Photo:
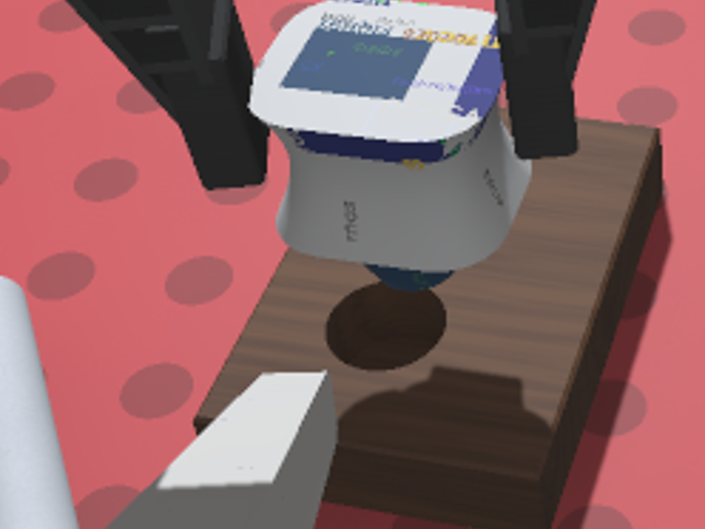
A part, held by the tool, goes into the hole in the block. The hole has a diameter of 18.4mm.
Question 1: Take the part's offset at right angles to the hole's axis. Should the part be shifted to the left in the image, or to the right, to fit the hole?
It should be shifted to the left.
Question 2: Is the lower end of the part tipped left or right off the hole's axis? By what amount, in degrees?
Left, 1°
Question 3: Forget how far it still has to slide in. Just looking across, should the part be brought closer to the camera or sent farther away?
farther away
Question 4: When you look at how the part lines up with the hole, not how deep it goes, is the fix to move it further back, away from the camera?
Yes
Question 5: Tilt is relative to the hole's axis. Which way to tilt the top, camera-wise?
Toward the camera.
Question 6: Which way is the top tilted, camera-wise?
Away from the camera.
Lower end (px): (417, 261)
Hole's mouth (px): (386, 324)
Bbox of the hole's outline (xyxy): [324, 280, 446, 370]
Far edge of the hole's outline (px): (378, 282)
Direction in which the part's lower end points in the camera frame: [0.03, 0.77, 0.64]
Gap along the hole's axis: 16 mm
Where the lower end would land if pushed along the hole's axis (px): (430, 335)
